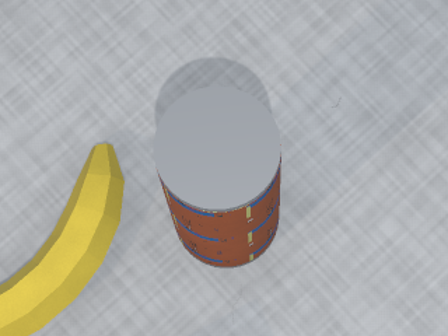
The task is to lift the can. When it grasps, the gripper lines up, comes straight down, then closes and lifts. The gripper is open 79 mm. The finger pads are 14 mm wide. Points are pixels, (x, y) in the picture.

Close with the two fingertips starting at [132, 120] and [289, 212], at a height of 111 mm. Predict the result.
It's held firmly, and lifts cleanly.
